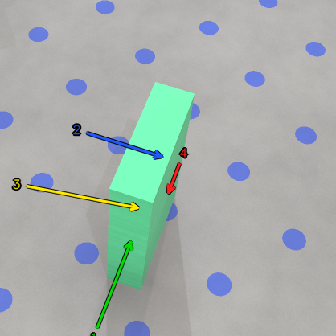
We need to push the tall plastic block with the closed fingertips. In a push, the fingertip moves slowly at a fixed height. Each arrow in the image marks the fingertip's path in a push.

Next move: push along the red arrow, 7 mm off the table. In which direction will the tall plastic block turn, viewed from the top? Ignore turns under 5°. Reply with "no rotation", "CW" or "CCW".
no rotation
